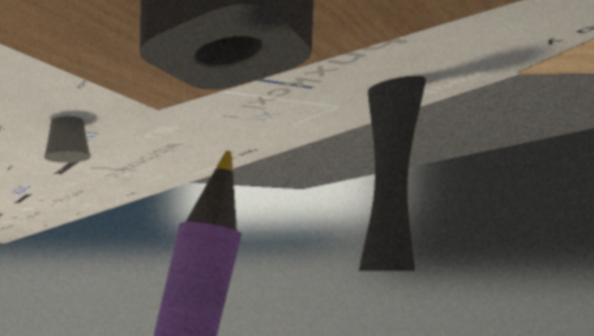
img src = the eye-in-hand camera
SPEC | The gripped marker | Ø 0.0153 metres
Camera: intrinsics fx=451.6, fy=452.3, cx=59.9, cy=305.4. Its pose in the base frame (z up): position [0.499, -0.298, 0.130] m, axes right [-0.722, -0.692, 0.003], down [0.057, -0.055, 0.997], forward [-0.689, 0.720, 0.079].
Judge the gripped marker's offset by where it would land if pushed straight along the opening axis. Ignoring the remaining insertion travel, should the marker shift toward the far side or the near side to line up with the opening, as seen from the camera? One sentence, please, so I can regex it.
It should shift toward the far side.

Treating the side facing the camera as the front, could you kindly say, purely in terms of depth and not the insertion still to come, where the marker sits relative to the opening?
In front of it

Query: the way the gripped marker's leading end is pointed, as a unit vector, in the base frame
[-0.14, -0.16, -0.98]

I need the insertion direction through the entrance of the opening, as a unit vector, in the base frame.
[0.00, 0.00, -1.00]

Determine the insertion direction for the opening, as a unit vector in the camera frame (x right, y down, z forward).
[0.00, -1.00, -0.08]

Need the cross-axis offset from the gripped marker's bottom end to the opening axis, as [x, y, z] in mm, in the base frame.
[-2.6, 2.0, 0.0]

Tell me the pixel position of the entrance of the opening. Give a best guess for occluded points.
(228,53)

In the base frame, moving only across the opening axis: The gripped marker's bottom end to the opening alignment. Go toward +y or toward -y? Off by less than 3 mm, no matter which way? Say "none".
none

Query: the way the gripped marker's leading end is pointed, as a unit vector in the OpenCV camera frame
[0.21, -0.97, -0.09]

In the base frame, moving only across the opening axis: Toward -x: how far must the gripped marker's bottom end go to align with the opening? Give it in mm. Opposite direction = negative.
2.6

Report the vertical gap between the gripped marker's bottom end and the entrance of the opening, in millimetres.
24.7

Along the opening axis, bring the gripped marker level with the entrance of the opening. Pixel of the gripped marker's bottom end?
(231,46)

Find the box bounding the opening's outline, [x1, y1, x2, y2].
[195, 36, 262, 67]

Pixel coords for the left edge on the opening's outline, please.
(195,58)

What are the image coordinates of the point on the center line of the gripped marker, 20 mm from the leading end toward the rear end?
(209,231)

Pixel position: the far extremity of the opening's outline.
(227,66)

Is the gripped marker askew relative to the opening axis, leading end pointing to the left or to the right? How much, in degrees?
12 deg right

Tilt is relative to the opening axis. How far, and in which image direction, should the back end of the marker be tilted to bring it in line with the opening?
12° to the right

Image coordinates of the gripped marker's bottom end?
(228,151)

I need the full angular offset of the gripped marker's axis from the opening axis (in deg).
12
